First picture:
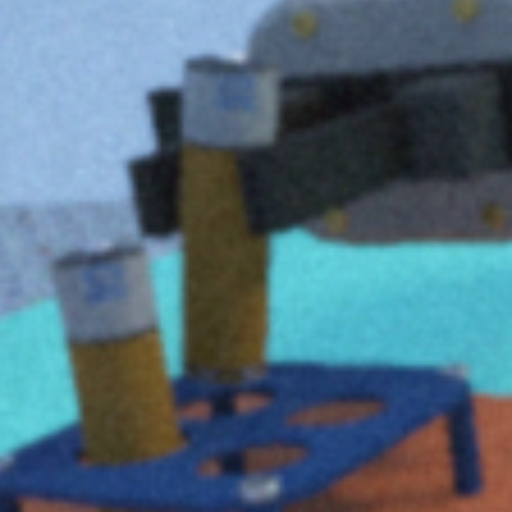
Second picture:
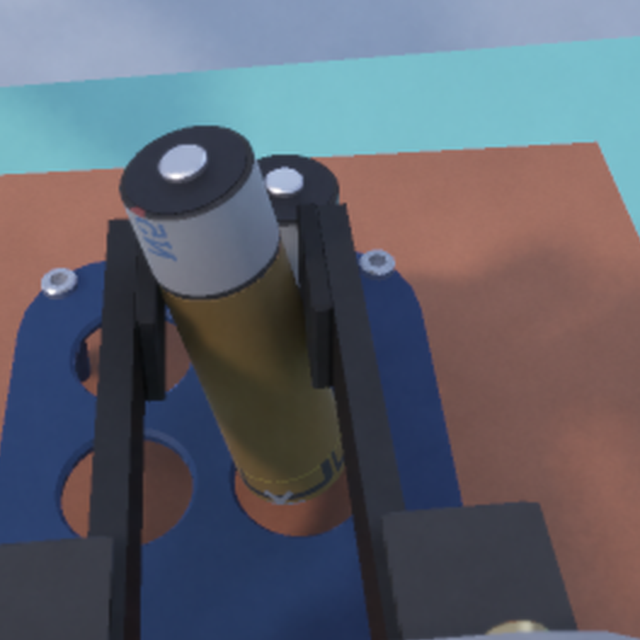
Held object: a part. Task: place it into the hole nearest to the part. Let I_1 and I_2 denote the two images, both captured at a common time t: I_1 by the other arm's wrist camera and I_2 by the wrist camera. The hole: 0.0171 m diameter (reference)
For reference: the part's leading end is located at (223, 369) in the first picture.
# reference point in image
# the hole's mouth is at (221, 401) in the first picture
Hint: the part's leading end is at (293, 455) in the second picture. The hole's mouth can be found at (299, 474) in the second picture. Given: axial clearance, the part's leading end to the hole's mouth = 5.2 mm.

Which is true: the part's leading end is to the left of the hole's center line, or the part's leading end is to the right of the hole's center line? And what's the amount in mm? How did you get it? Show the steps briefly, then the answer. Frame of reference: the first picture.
Bottom at (223, 369), hole at (221, 401)
Gap along the axis ≈ 5.2 mm
Pushed straight in, it lands at (228, 400)
Its miss has a component of 7.4 px right
Scale that way ≈ 6.13 px/mm
Offset = 7.4 / 6.13 = 1.2 mm
=> Right, 1.2 mm
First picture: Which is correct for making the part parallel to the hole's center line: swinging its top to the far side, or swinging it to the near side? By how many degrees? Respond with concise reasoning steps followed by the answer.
If it were straight, the part would be seen about 76° from end-on
It's seen about 69° from end-on
Its top leans 76 - 69 = 7° to the near side, so its bottom points to the far side
=> Far side, 7°
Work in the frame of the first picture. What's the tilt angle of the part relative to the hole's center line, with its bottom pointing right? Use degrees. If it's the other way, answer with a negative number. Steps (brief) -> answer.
Bottom at (223, 369)
50 mm back along its center line: (230, 62)
If it were straight, that would be at (174, 60)
The difference has a component of 54.5 px right
At about 6.54 px/mm, that's 54.5 / 6.54 = 8.3 mm
Its top leans asin(8.3 / 50) = 10° that way, so its bottom points left
=> -10
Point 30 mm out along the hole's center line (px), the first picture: (192, 222)
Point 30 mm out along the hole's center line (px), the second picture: (296, 315)
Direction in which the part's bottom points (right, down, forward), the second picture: [0.23, 0.77, 0.59]
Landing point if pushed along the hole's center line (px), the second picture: (294, 481)
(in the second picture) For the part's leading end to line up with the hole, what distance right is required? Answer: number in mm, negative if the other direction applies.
0.7
